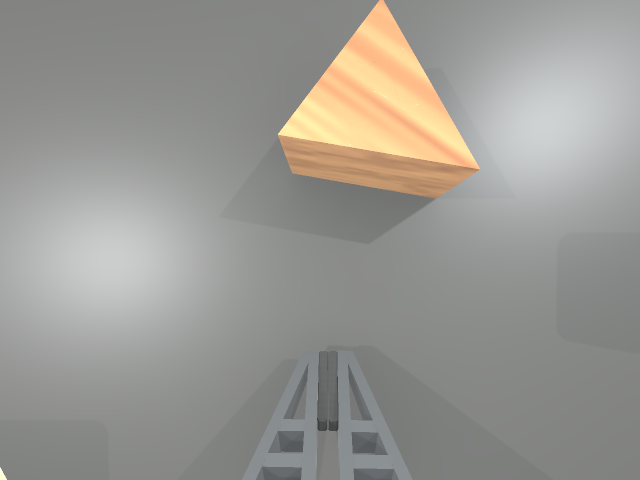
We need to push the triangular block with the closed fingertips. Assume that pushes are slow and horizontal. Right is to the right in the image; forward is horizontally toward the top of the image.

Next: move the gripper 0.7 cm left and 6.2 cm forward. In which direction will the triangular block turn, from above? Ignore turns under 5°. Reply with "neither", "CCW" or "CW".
CW

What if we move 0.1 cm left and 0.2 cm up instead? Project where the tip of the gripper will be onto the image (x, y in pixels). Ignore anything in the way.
[323, 357]
